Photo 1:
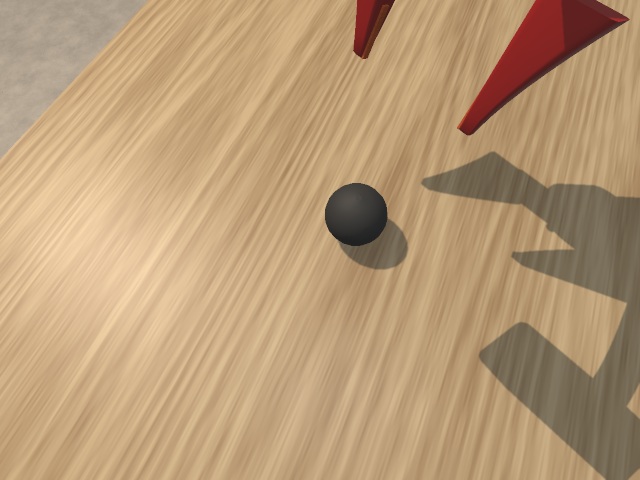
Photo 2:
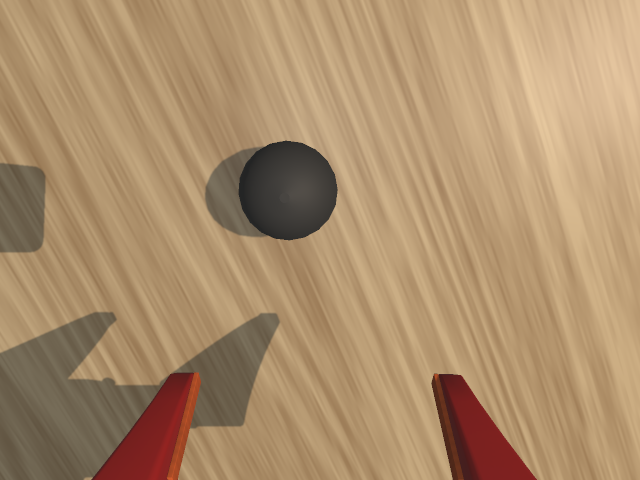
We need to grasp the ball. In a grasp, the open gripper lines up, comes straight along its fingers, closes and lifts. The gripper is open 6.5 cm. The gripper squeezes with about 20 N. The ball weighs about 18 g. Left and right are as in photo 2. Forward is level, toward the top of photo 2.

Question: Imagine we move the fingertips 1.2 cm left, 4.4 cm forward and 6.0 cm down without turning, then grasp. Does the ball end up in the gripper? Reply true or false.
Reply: true
